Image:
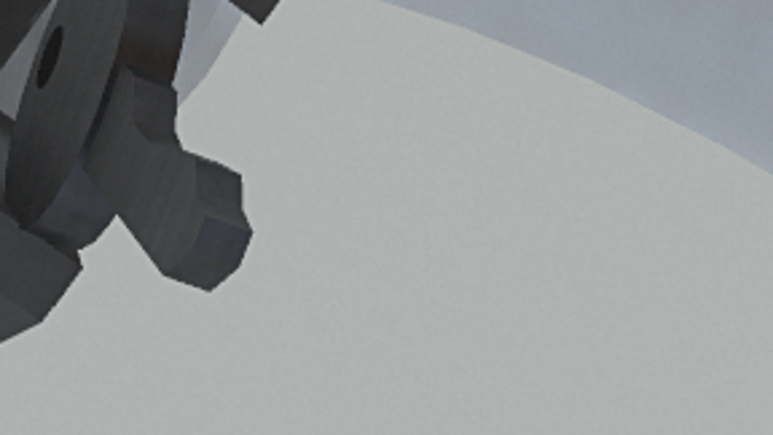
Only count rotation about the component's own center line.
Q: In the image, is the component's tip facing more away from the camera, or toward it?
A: toward
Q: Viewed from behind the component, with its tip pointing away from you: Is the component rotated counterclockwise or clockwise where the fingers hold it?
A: clockwise
